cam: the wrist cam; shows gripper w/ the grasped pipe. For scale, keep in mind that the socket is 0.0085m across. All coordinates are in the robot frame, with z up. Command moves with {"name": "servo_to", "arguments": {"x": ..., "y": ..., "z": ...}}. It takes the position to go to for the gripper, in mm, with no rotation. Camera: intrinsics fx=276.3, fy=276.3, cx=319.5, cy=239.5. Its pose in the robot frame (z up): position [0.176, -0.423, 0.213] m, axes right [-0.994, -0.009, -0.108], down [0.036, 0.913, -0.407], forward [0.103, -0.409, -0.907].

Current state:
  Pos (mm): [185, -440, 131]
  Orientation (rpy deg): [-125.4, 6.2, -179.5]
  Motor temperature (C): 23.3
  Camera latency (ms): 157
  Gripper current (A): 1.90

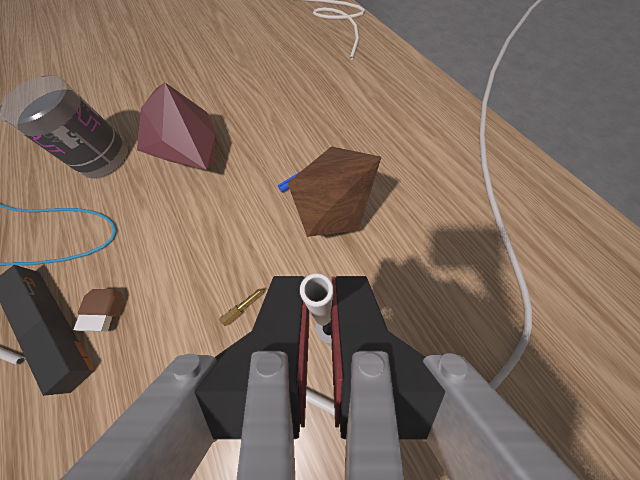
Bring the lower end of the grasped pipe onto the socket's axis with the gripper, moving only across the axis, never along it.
{"name": "servo_to", "arguments": {"x": 185, "y": -441, "z": 131}}
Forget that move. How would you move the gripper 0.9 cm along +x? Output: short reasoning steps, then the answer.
Now at [185, -440, 131]
Move by [9, 0, 0]
x: 185 + 9 = 194
y: -440 + 0 = -440
z: 131 + 0 = 131
Answer: {"name": "servo_to", "arguments": {"x": 194, "y": -440, "z": 131}}
